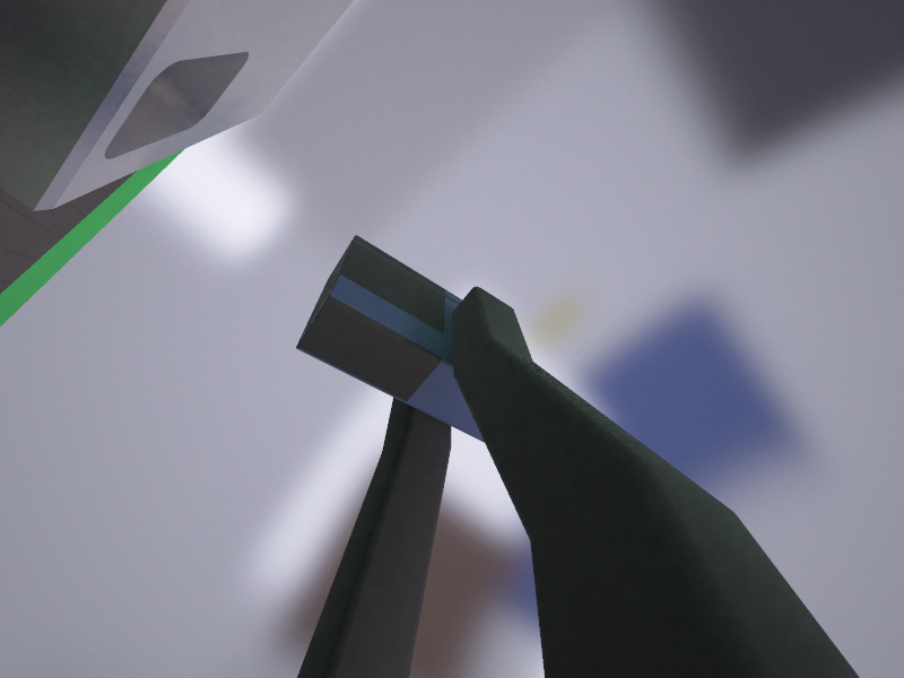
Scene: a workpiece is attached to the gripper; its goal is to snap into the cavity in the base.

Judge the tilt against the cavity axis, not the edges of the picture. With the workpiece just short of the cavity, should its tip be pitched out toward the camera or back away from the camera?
Out toward the camera
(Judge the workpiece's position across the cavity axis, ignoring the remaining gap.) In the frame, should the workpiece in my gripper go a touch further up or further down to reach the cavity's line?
up
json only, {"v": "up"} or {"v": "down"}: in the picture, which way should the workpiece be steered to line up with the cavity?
{"v": "up"}
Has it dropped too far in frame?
Yes
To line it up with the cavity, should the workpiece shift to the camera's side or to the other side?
the other side
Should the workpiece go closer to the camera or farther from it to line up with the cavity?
Farther
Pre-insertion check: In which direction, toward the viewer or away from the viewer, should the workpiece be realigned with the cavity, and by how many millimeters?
Away from the viewer, 3.1 mm
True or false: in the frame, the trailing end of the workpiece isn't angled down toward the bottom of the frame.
True
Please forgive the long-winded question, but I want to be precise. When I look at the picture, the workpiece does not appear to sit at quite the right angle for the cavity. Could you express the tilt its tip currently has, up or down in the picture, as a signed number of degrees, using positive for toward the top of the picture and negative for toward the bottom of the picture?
-12.4°
